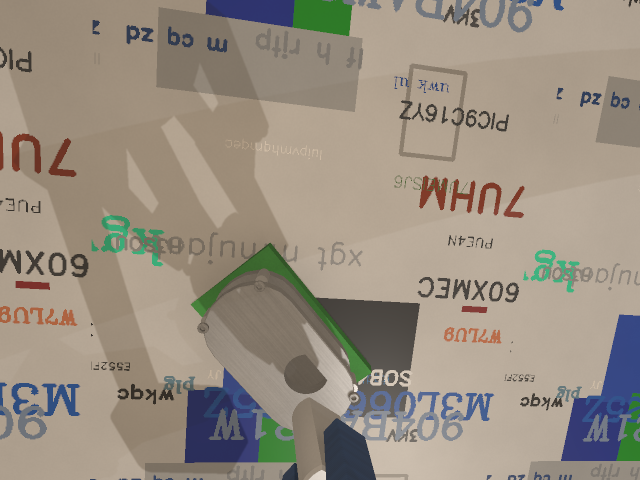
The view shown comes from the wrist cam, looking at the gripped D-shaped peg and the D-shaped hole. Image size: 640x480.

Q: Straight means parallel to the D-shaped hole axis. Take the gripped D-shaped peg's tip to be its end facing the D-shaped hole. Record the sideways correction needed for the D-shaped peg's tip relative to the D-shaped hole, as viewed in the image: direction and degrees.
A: Right, 7°

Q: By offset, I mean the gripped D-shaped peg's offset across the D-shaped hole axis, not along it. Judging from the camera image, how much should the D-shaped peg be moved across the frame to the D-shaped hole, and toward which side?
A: 3.7 mm toward the left

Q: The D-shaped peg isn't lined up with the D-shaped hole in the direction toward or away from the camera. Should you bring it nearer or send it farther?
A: Nearer

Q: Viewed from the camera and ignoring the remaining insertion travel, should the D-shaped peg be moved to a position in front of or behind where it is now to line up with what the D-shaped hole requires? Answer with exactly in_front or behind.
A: in_front

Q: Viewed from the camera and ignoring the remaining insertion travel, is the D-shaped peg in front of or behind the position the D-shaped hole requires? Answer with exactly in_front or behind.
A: behind

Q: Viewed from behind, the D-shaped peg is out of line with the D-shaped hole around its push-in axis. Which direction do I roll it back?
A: Clockwise

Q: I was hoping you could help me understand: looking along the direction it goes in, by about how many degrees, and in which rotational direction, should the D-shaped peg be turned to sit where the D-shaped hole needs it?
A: 14° clockwise

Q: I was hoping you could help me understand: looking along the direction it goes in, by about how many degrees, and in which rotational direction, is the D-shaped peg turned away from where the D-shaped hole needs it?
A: 14° counterclockwise
